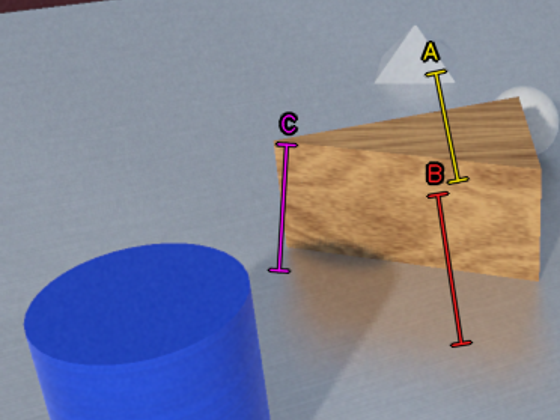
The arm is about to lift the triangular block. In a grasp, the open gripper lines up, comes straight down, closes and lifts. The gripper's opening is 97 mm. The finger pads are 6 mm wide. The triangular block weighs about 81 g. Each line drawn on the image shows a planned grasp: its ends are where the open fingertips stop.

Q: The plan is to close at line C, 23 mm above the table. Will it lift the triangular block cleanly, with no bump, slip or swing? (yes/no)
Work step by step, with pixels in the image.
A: Open fingertips: (286, 144) and (279, 270)
Way in: clear.
The fingers overlap it by 21 mm from their tips.
Width at the pads: 1 mm
Once gripped, the pads press on it about 20° from head-on.
Weight: about 81 g
Center of mass: (446, 187), 59 mm horizontally from the middle of where it's gripped
The pads can hold that.
Answer: yes
